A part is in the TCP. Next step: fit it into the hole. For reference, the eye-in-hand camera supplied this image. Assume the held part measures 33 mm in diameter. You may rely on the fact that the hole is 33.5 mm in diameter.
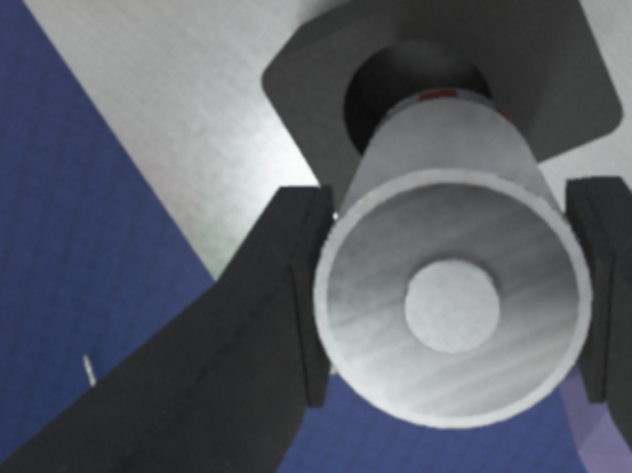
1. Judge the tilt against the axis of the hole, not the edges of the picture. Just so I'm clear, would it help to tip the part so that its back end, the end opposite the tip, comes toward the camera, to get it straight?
No
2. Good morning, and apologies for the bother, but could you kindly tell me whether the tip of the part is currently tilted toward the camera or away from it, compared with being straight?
Away
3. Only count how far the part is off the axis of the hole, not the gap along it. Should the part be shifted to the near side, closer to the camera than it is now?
Yes
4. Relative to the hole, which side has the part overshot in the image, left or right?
Right
